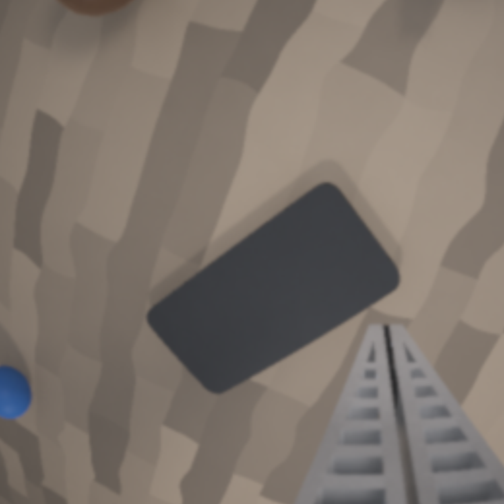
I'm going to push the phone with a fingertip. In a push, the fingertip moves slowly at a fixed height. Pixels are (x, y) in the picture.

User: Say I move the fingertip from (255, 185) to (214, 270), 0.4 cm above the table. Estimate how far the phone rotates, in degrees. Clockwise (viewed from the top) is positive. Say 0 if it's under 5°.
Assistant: -8
